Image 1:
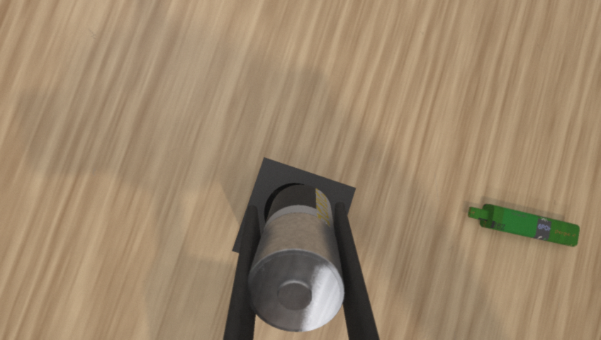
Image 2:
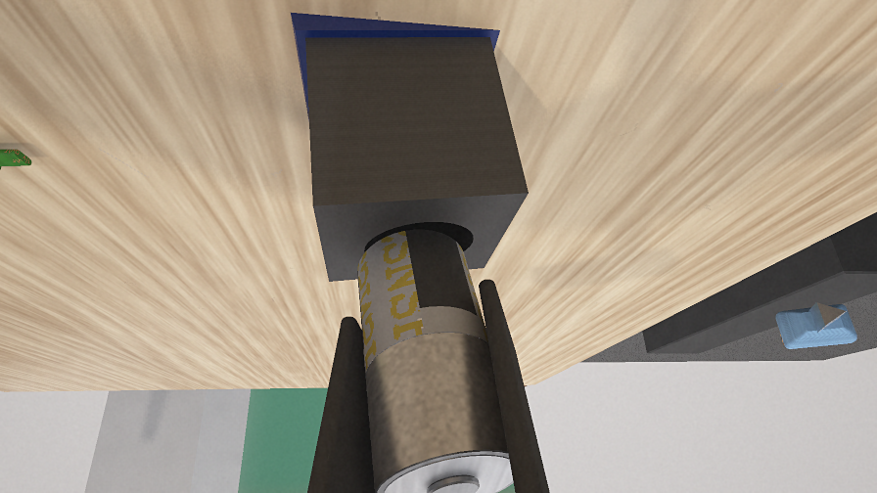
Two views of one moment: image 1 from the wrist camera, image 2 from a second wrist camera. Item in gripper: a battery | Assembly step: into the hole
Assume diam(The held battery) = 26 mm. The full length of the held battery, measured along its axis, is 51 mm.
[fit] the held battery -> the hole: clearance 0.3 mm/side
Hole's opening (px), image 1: (294, 213)
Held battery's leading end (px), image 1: (301, 213)
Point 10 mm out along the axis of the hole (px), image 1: (295, 215)
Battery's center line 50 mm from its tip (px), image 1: (294, 293)
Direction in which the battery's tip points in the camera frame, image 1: [0.03, -0.28, 0.96]
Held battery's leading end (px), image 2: (411, 267)
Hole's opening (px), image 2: (419, 246)
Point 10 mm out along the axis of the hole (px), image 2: (424, 285)
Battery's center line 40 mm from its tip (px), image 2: (441, 428)
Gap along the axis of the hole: 4.8 mm
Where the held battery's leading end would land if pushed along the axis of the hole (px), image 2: (409, 249)
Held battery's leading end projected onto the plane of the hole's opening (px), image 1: (300, 212)

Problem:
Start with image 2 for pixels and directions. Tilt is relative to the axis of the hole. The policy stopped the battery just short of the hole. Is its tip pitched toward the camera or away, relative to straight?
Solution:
Its tip is pitched away from the camera.

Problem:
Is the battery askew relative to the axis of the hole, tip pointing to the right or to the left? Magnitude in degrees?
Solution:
Left, 2.6 degrees

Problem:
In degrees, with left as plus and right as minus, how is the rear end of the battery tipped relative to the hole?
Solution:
-2.6°

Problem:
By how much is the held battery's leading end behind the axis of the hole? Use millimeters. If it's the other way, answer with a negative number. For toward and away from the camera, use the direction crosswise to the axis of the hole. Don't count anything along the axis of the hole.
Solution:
+0.8

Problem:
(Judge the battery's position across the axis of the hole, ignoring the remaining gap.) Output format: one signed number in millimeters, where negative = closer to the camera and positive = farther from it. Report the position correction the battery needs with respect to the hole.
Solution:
-0.8
